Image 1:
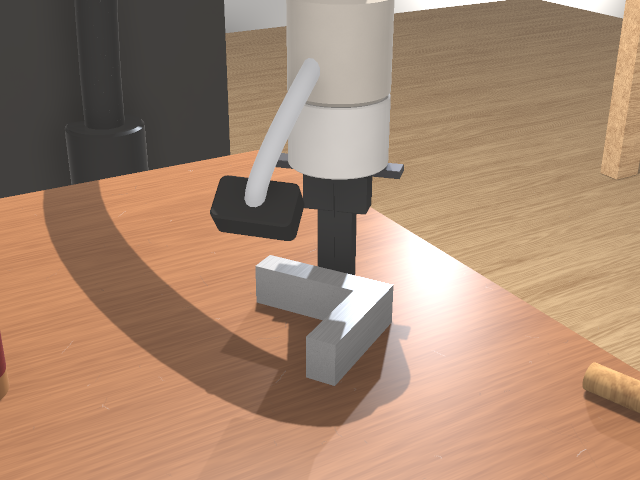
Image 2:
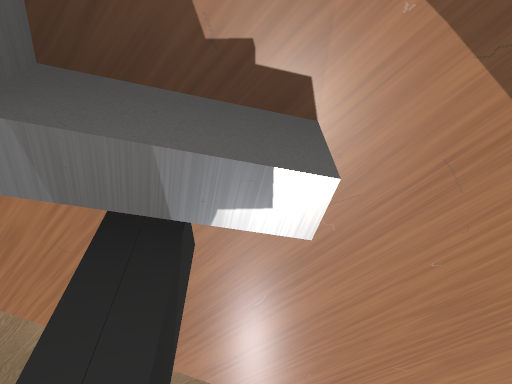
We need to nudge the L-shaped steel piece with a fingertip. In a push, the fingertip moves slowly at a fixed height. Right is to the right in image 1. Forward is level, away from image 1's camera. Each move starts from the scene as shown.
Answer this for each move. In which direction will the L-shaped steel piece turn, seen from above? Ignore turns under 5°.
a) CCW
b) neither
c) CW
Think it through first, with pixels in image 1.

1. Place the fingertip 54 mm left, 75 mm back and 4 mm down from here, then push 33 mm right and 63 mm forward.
Center of mass: (331, 310)
Path: (262, 330) to (310, 288)
Looking along the push, its line passes 35 mm left of the center of mass.
Pushing on the left turns it clockwise.
Answer: c

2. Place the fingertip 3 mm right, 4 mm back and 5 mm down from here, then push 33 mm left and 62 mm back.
Center of mass: (331, 310)
Path: (340, 286) to (296, 327)
Looking along the push, its line passes 18 mm right of the center of mass.
Pushing on the right turns it counterclockwise.
Answer: a

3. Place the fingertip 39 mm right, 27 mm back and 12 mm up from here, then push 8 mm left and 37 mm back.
Center of mass: (331, 310)
Path: (389, 280) to (381, 304)
Looking along the push, its line passes 37 mm left of the center of mass.
Pushing on the left turns it clockwise.
Answer: c

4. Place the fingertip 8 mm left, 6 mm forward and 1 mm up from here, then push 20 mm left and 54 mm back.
Center of mass: (331, 310)
Path: (325, 273) to (298, 306)
Looking along the push, its line passes 25 mm right of the center of mass.
Pushing on the right turns it counterclockwise.
Answer: a

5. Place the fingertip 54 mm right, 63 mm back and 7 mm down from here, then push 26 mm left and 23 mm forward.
Center of mass: (331, 310)
Path: (412, 327) to (375, 311)
Looking along the push, its line passes 35 mm right of the center of mass.
Pushing on the right turns it counterclockwise.
Answer: a

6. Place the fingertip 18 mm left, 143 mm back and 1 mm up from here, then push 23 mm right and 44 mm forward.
Center of mass: (331, 310)
Path: (311, 379) to (346, 343)
Looking along the push, its line passes 28 mm right of the center of mass.
Pushing on the right turns it counterclockwise.
Answer: a

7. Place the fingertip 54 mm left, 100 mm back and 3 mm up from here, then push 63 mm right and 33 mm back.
Center of mass: (331, 310)
Path: (259, 341) to (354, 369)
Looking along the push, its line passes 61 mm right of the center of mass.
Pushing on the right turns it counterclockwise.
Answer: a
